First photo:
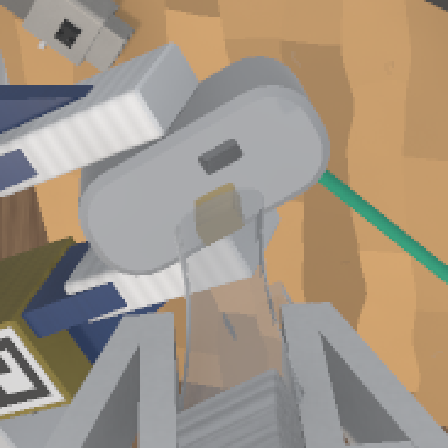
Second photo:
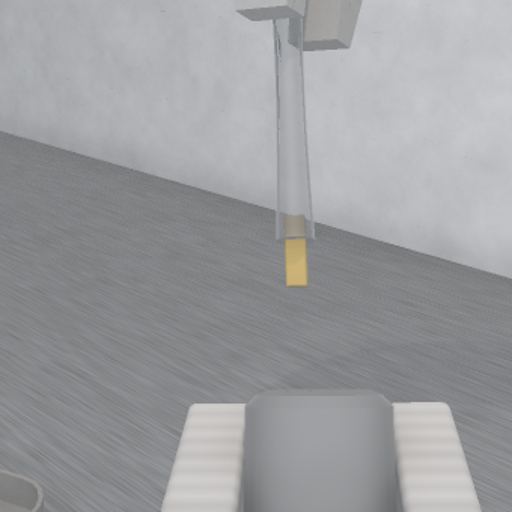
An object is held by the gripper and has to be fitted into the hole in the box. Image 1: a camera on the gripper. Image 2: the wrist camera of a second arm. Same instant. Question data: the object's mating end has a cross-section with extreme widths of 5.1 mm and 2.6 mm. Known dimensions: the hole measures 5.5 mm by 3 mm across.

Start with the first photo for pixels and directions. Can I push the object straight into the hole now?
No. Tilt the object's tail end 3 degrees right, pivoting on its tip. Move the object 2 mm right. Then guide it straight in.
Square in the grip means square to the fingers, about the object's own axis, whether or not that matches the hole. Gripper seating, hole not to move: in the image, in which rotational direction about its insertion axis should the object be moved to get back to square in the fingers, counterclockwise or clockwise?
Clockwise
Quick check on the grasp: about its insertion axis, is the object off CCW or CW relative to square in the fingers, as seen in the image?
CCW
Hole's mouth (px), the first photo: (220, 156)
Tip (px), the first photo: (217, 199)
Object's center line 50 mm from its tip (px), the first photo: (238, 426)
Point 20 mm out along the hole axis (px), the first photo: (236, 214)
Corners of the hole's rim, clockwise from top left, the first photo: (196, 157), (233, 136), (245, 155), (207, 176)
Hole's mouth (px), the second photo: (298, 391)
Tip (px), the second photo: (297, 286)
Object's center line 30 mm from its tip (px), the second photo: (289, 58)
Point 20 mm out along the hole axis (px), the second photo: (297, 232)
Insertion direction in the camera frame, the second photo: [0.01, 0.97, -0.23]
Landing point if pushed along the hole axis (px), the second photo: (298, 391)
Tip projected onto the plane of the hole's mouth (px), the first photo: (208, 163)
